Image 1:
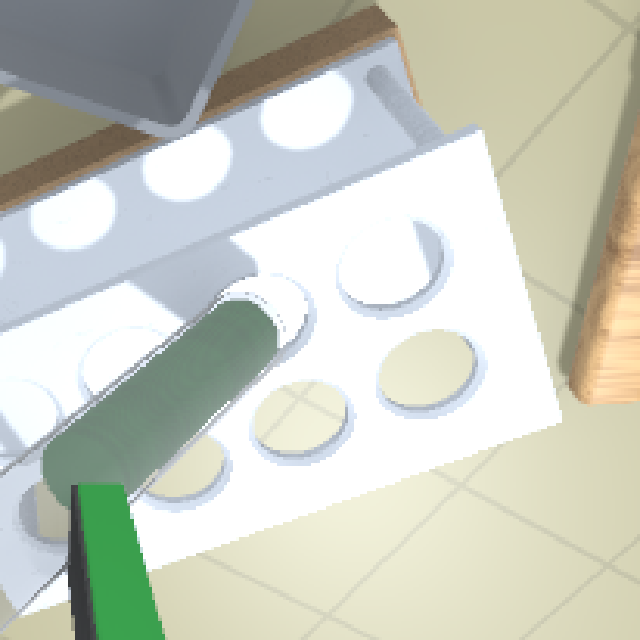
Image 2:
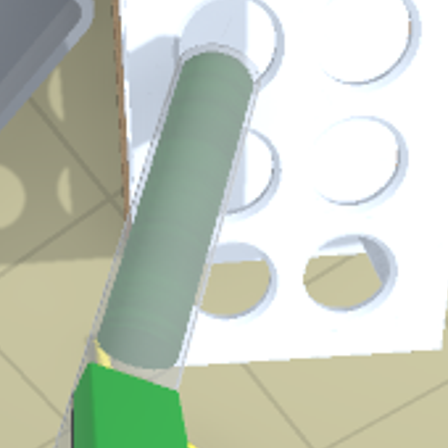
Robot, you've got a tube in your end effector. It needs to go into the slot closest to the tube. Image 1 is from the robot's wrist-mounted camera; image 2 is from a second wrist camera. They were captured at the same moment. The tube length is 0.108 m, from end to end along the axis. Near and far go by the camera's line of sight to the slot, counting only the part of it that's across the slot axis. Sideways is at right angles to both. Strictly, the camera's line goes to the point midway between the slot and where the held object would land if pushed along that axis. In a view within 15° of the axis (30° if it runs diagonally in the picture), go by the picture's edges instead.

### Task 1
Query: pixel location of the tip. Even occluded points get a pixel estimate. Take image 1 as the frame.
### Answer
[246, 331]
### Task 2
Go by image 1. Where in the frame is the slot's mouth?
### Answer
[259, 323]
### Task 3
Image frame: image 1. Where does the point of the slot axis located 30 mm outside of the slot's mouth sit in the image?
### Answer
[296, 414]
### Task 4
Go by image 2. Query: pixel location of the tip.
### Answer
[218, 72]
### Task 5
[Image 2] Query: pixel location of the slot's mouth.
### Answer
[228, 49]
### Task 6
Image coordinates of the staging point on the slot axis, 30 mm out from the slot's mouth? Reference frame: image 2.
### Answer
[250, 102]
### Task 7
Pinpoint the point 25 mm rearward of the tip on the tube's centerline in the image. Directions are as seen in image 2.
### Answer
[187, 179]
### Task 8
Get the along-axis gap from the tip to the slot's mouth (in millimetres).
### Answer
4.8
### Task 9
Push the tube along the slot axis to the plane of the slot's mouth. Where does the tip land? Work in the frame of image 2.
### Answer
[215, 64]
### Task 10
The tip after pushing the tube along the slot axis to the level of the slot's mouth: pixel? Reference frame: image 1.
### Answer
[241, 318]
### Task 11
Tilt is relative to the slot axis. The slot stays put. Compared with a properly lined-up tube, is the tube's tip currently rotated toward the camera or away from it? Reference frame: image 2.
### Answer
The tip is rotated 23° toward the camera.
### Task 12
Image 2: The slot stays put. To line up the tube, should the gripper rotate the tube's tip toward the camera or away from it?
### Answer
Rotate the tip 23° away from the camera.
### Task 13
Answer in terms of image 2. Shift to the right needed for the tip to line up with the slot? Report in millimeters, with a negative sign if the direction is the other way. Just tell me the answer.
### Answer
3.2
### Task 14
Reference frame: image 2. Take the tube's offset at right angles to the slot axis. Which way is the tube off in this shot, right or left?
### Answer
It's off to the left.
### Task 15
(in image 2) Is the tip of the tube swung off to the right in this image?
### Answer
Yes.
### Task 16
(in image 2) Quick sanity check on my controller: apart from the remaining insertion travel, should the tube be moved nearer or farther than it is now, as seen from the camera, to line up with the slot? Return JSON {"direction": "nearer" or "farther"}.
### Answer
{"direction": "nearer"}
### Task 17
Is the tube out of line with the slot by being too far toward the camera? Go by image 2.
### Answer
No
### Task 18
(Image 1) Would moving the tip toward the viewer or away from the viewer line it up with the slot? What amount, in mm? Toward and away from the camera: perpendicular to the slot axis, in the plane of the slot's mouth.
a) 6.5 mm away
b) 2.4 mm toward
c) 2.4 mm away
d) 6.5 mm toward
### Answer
c
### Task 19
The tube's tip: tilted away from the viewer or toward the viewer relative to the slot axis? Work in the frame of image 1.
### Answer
Away
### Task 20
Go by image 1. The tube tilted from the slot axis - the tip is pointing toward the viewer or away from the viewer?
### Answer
Away
